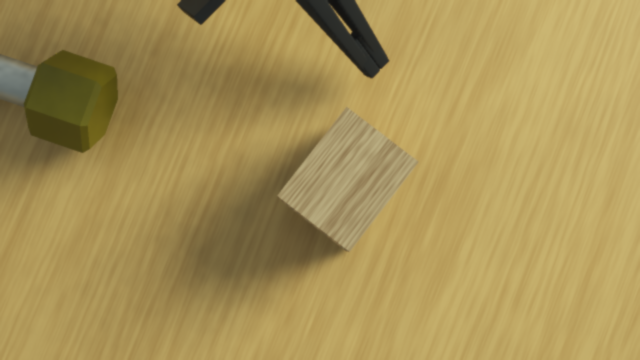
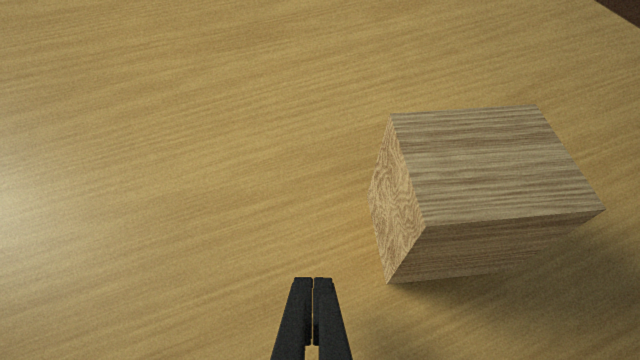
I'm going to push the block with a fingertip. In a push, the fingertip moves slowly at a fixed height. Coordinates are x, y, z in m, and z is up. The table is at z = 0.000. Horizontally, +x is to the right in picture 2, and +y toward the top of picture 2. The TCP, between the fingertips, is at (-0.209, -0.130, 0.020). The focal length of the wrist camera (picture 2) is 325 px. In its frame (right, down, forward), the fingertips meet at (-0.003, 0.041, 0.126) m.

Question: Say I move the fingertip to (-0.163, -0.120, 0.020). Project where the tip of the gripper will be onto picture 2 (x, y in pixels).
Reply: (427, 263)

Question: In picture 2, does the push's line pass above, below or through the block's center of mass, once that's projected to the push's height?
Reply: Below it

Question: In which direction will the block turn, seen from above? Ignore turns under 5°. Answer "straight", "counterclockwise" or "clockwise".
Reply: counterclockwise
